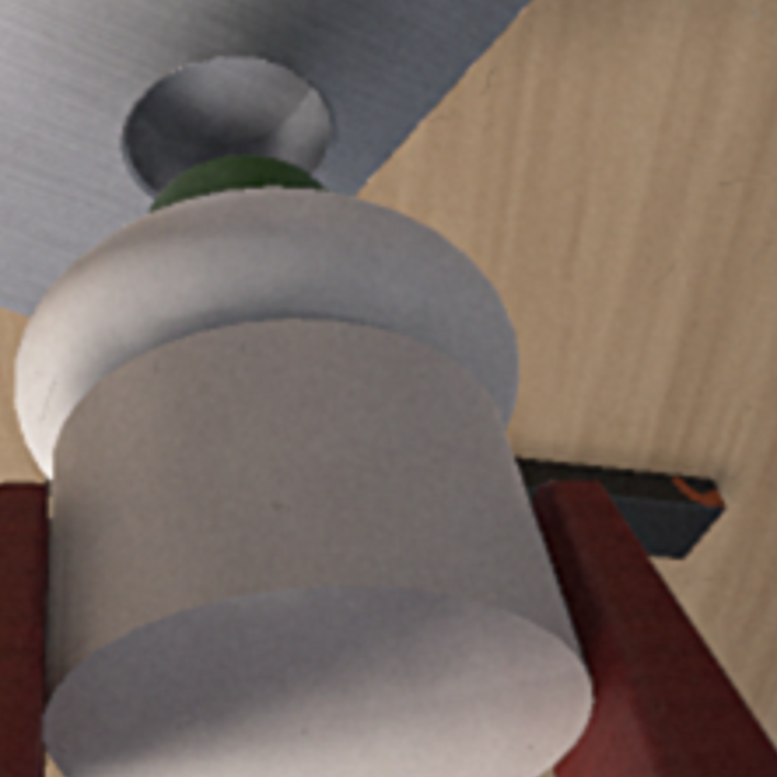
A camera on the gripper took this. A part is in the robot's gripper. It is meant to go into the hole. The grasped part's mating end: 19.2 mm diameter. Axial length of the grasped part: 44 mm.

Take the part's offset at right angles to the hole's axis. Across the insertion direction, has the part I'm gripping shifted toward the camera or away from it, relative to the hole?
It has shifted away from the camera.
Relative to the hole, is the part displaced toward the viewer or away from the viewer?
Away from the viewer
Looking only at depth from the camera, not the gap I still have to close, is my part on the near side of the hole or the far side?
It's on the far side.
